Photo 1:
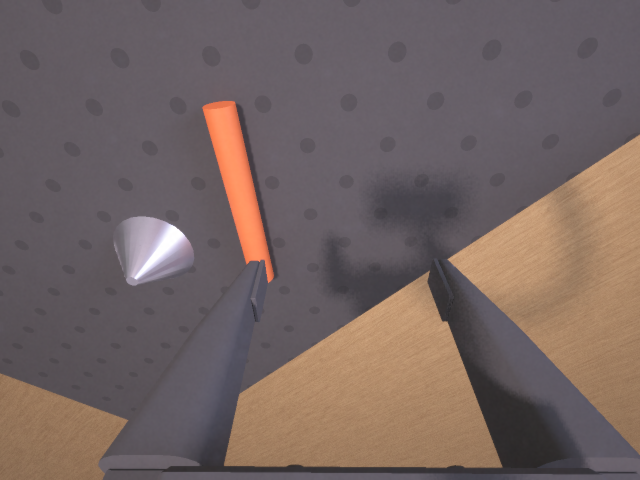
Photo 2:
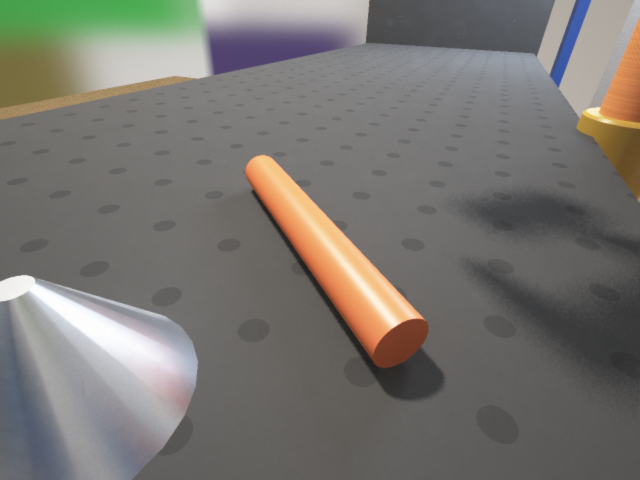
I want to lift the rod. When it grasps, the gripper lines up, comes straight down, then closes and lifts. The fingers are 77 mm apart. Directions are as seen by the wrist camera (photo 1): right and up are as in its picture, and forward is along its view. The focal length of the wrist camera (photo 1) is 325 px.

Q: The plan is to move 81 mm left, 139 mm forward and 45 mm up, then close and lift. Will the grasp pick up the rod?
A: Yes

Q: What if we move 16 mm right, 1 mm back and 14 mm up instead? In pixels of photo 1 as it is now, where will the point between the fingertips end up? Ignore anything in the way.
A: (382, 240)

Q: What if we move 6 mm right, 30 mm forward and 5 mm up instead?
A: (353, 256)

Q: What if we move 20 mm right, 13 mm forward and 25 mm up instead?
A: (385, 219)

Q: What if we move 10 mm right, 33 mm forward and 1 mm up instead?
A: (359, 263)
